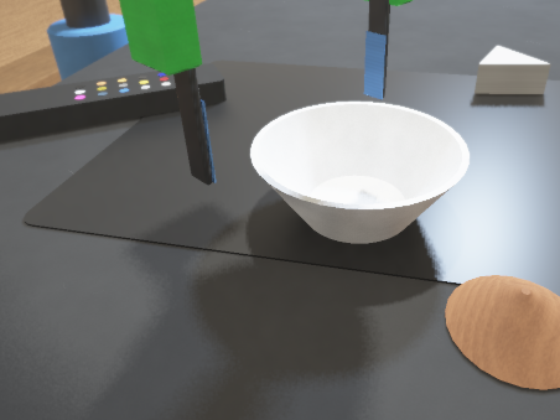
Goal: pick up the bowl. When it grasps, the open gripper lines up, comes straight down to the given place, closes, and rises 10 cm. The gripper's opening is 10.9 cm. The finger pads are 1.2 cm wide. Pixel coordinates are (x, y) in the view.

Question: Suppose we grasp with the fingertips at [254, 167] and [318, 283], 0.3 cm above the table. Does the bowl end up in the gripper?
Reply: No.
